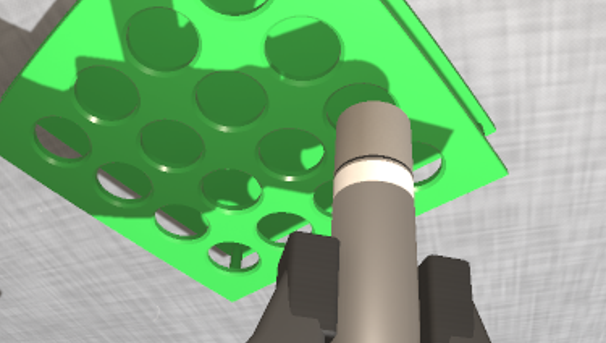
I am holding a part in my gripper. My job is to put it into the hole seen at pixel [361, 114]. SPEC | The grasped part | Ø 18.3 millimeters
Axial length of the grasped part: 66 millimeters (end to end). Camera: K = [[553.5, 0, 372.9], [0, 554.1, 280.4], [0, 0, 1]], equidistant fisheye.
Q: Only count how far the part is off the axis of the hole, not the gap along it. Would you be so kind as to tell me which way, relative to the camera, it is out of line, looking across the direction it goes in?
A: Toward the camera
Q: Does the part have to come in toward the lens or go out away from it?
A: out
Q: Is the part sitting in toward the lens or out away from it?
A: in
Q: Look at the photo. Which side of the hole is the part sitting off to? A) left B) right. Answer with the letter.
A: B
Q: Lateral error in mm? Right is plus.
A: 3.0 mm
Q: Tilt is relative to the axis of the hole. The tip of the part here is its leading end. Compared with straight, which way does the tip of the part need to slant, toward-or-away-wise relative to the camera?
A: Away from the camera
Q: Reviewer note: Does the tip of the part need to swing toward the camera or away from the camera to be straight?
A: The tip needs to swing 7° away from the camera.
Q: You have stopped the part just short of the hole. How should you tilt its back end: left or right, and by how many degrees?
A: Right, 2°
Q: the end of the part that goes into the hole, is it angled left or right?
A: right
